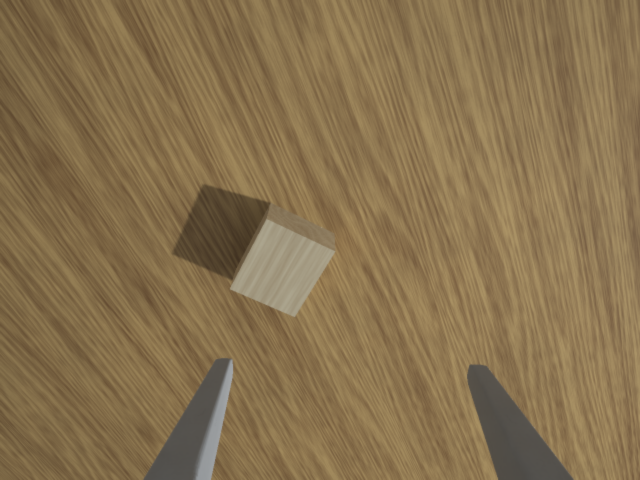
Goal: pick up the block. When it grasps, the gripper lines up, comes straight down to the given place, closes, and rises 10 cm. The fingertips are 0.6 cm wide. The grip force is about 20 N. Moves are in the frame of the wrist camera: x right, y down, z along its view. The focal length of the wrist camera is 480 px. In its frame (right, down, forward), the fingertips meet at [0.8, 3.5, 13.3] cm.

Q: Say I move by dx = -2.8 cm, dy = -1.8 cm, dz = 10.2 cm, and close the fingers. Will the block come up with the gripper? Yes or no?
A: No
